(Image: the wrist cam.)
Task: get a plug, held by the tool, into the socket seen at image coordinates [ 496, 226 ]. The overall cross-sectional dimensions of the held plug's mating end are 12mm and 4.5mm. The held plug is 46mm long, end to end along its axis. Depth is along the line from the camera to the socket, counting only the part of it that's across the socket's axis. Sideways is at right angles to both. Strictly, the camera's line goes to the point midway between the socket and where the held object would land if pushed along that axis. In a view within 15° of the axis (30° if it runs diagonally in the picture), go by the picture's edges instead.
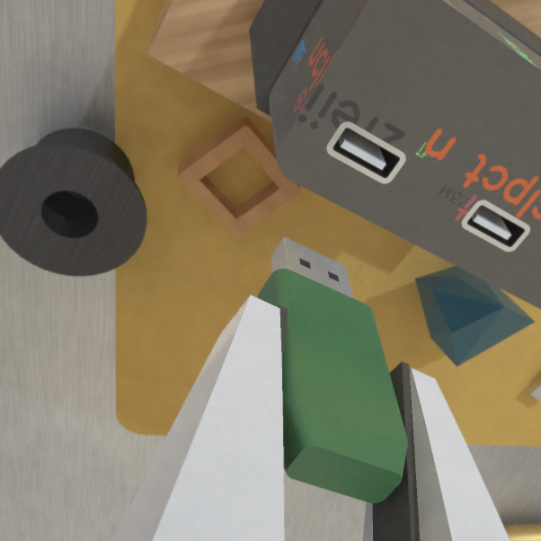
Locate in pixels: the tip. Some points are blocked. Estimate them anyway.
(308, 261)

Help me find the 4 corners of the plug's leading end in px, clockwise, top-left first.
(283, 235), (346, 265), (332, 285), (270, 256)

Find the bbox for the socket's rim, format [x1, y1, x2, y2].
[465, 203, 526, 248]

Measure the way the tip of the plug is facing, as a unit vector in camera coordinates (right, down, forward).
[-0.15, -0.62, 0.77]

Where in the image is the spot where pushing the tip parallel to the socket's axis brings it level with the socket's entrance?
(296, 188)

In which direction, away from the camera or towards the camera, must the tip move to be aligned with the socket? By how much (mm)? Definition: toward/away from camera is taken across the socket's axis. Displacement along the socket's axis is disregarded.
25.5 mm away

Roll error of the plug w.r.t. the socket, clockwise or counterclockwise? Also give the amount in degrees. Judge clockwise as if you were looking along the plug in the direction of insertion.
0°

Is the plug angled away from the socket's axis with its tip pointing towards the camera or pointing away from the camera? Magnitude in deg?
0°
